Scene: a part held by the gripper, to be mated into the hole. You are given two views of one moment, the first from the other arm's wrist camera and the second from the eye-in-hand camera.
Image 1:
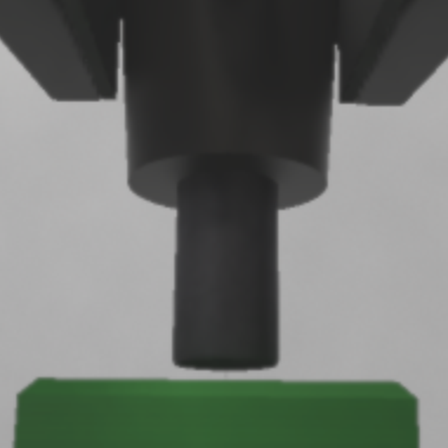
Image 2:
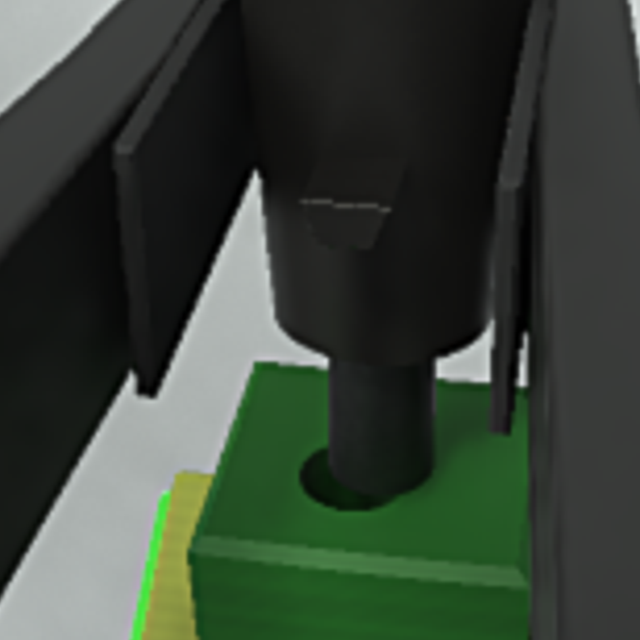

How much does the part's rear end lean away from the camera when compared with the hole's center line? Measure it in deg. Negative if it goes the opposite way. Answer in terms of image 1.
6

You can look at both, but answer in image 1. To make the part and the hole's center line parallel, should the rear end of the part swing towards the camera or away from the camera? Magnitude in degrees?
6° towards

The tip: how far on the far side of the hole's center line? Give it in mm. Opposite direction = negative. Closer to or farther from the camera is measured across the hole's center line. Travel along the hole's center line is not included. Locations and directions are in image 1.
0.0

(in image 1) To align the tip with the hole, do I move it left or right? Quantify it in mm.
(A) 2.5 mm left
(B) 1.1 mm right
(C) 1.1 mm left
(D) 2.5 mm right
A

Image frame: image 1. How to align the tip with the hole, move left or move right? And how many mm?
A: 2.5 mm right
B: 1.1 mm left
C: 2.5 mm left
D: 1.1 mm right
C
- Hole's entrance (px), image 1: (196, 379)
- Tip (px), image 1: (225, 365)
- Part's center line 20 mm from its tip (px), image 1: (228, 146)
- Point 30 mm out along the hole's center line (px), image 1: (203, 48)
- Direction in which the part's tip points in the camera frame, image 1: [-0.01, 0.94, -0.35]
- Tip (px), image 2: (381, 467)
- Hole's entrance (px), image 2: (354, 475)
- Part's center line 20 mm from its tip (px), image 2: (383, 268)
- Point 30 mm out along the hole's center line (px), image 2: (349, 184)
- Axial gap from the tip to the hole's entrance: 1.2 mm
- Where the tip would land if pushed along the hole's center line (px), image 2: (381, 478)
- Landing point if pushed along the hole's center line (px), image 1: (225, 380)

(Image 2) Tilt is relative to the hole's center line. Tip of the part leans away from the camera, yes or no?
No

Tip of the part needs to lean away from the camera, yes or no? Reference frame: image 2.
Yes
